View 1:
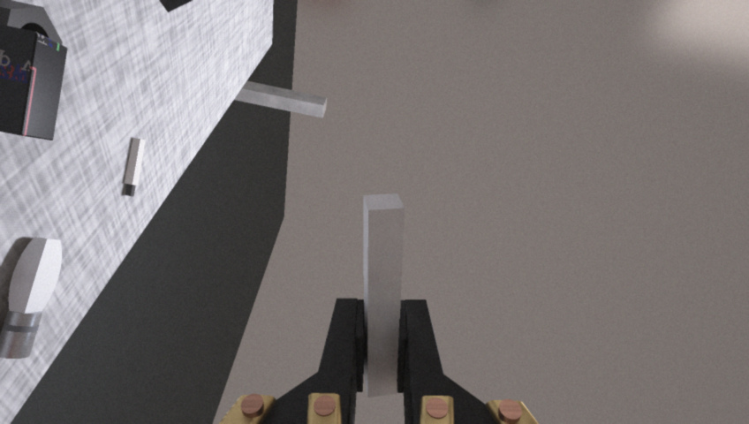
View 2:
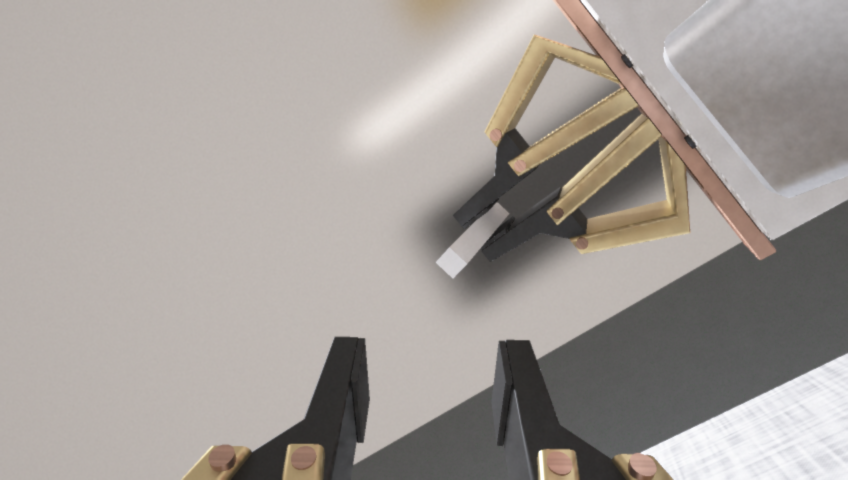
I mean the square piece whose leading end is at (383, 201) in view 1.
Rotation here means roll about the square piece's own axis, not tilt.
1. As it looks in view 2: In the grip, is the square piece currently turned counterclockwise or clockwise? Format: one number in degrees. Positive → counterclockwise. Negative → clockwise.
10
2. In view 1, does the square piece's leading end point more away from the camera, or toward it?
toward
